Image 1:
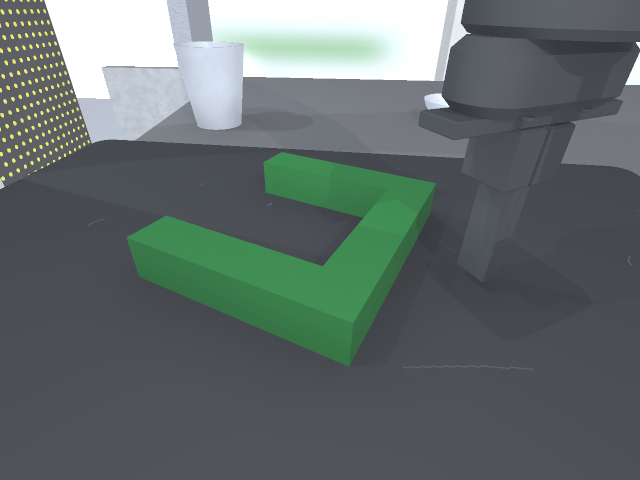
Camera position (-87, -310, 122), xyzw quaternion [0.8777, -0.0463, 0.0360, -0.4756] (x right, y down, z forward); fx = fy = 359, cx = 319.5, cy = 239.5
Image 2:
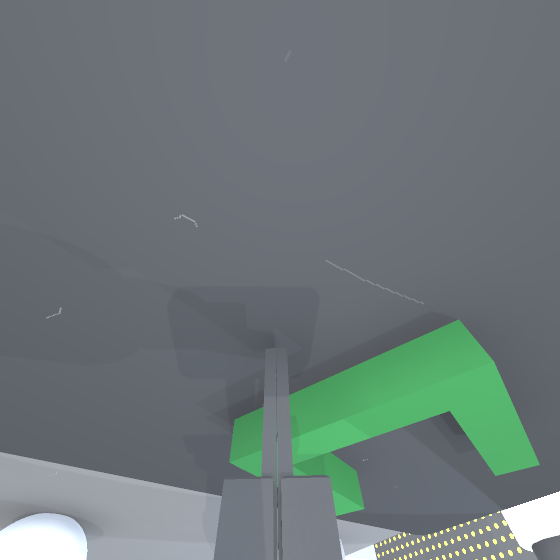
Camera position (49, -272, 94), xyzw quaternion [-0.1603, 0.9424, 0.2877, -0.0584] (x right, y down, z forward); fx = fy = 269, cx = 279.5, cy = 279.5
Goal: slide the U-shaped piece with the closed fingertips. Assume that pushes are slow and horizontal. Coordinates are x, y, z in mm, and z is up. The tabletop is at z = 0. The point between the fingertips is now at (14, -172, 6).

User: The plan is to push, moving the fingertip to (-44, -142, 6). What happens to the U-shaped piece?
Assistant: It slides along with almost no turn.

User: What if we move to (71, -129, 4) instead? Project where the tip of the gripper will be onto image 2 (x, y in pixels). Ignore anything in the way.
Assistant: (151, 383)
